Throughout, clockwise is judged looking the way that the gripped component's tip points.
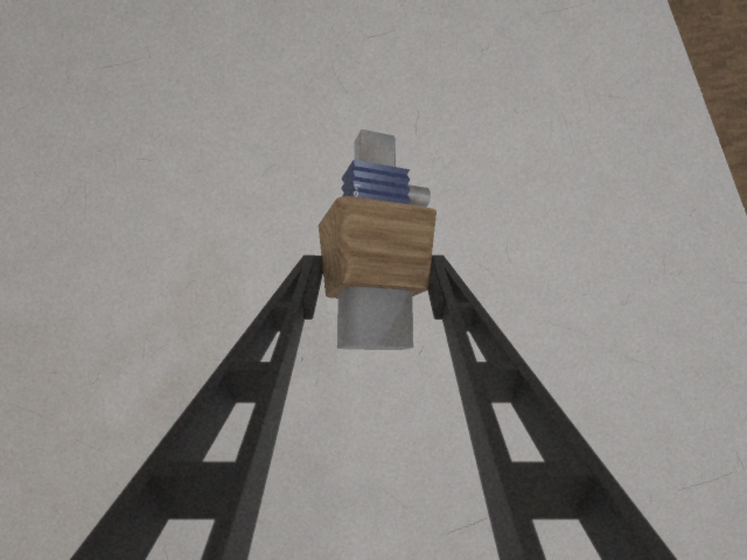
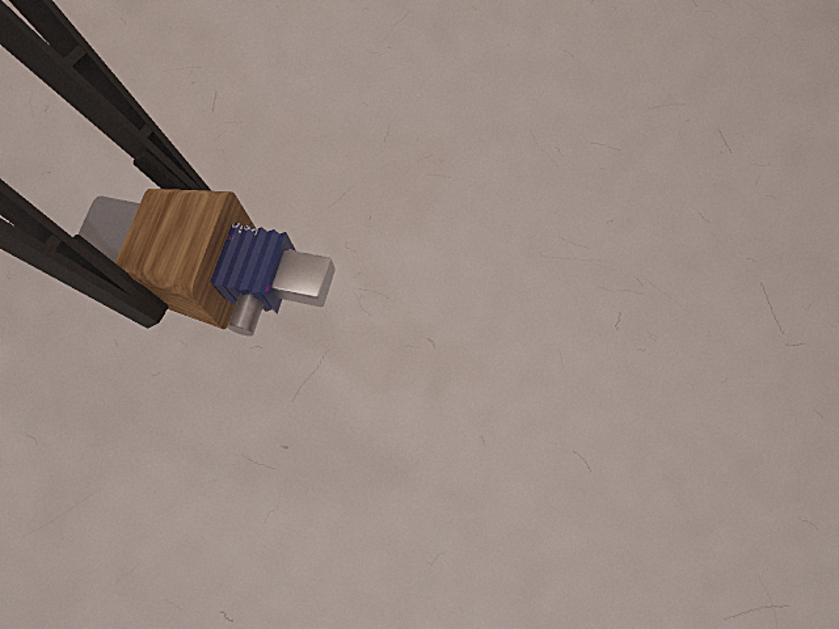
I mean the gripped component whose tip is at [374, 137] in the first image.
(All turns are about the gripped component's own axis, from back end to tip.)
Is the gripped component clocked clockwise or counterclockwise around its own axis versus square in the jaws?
Clockwise
